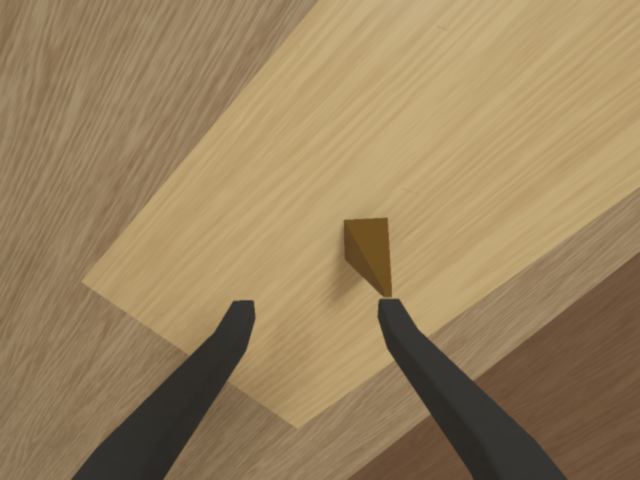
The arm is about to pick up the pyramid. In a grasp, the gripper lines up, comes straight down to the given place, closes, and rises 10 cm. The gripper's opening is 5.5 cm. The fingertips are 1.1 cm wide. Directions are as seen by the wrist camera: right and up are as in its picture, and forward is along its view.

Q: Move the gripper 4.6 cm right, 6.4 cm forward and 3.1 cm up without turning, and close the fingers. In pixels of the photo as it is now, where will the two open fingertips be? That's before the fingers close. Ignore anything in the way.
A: [346, 240] and [429, 240]

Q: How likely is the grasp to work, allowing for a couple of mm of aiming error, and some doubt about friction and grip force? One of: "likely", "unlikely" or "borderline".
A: unlikely
